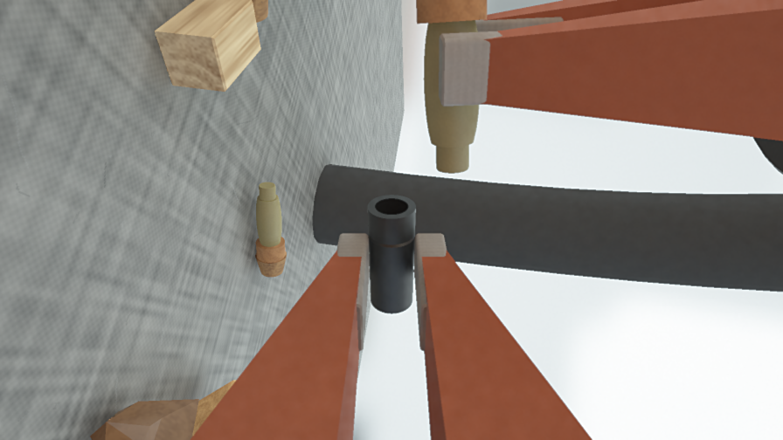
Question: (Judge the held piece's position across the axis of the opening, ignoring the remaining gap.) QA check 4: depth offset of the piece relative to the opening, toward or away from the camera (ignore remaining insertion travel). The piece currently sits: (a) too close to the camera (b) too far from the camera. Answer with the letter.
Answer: b
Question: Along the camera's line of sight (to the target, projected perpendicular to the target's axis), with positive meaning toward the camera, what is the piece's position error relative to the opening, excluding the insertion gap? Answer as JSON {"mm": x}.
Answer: {"mm": -4}
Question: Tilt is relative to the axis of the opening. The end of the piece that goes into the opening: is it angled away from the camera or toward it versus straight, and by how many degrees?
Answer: Toward the camera, 8°
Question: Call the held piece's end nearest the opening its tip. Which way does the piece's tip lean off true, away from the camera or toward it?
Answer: Toward
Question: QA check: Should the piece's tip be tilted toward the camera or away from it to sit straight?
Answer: The tip should be tilted 8° away from the camera.
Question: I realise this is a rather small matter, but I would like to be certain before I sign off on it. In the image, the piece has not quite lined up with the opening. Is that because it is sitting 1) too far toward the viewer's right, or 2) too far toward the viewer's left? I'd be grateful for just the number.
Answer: 1
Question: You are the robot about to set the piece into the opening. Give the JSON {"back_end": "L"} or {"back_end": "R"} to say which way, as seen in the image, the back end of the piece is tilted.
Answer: {"back_end": "L"}
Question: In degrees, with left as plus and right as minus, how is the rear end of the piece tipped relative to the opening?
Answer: +4°
